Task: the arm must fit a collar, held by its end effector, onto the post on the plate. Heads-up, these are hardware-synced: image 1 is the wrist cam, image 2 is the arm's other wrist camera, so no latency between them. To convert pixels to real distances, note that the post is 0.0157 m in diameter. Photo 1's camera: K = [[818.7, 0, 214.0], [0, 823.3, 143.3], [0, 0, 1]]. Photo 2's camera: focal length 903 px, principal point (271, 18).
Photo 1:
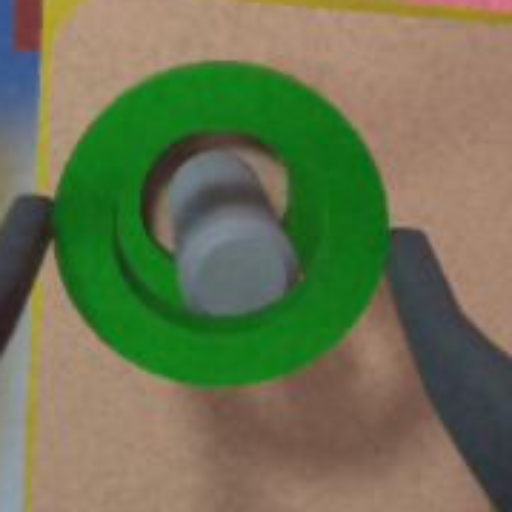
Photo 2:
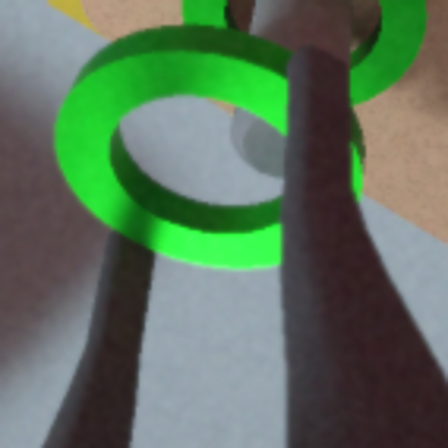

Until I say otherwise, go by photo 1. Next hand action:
Swing the collar's rear end 5° right and 2° away from the camera, pivoting on its leading end. Move the collar 9.5 mm away from the camera. Then push it straight on.
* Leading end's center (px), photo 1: (220, 220)
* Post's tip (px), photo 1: (240, 281)
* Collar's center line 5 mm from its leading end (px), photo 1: (220, 234)
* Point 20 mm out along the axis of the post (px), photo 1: (265, 362)
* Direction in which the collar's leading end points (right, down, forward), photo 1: [0.00, -0.25, 0.97]
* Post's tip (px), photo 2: (287, 146)
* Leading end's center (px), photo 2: (214, 140)
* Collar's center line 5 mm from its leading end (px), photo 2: (206, 169)
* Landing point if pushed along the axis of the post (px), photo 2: (216, 130)
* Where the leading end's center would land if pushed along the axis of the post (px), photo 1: (218, 214)
